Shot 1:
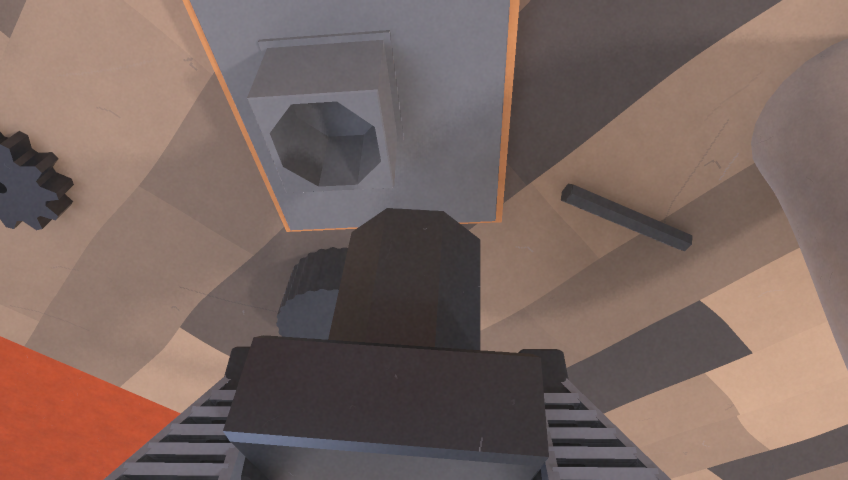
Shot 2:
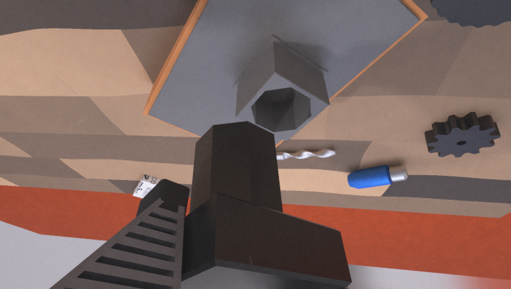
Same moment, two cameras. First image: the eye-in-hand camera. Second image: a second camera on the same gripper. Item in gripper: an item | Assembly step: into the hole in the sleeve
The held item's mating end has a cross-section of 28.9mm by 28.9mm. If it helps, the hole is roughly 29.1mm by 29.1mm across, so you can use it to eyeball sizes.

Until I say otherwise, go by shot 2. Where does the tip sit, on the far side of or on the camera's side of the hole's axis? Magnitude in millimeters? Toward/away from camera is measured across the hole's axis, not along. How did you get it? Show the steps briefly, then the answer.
Shot 2: tip at (237, 146), hole at (281, 111)
Shot 1: tip at (416, 249), hole at (326, 147)
Let g be the gap along the axis, d the offset away from shot 2's camera, and s the offset to the right in shot 2
s ≈ -19.4 mm
In shot 2 it looks 11.8 mm out along the axis: 0.69 g + 0.72 d + 0.07 s = 11.8
In shot 1 it looks 17.9 mm out along the axis: 0.65 g - 0.41 d + 0.64 s = 17.9
Solving: g = 36.3 mm, d = -16.5 mm
So: Camera's side, 16.5 mm
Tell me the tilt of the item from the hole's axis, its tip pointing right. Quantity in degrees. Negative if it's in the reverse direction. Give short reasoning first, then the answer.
Tip at (237, 146)
30 mm back along its center line: (238, 220)
If it were straight, that would be at (232, 219)
The difference has a component of 5.2 px right
At about 3.12 px/mm, that's 5.2 / 3.12 = 1.7 mm
Its tail end leans asin(1.7 / 30) = 3° that way, so its tip points left
So: -3
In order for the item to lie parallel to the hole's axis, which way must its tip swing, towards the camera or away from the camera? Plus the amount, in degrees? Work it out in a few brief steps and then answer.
Tip at (237, 146)
30 mm back along its center line: (238, 220)
If it were straight, that would be at (232, 219)
The difference has a component of 1.6 px away from the camera
At about 1.39 px/mm, that's 1.6 / 1.39 = 1.2 mm
Its tail end leans asin(1.2 / 30) = 2° that way, so its tip points towards the camera
So: Away, 2°
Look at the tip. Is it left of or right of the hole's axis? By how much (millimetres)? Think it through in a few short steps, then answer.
Tip at (237, 146), hole at (281, 111)
Gap along the axis ≈ 36.4 mm
Pushed straight in, it lands at (240, 85)
Its miss has a component of 40.4 px left
Scale that way ≈ 2.08 px/mm
Offset = 40.4 / 2.08 = 19.4 mm
So: Left, 19.4 mm
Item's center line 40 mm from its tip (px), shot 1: (398, 419)
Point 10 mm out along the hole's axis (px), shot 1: (322, 171)
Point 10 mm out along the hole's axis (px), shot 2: (282, 126)
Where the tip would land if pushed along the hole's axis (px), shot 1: (418, 148)
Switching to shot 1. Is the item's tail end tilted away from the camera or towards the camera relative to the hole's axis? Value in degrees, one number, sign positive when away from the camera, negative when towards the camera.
+1
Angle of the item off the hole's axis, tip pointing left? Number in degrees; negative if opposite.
-4
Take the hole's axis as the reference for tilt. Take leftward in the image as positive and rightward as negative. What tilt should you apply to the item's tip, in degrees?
4°
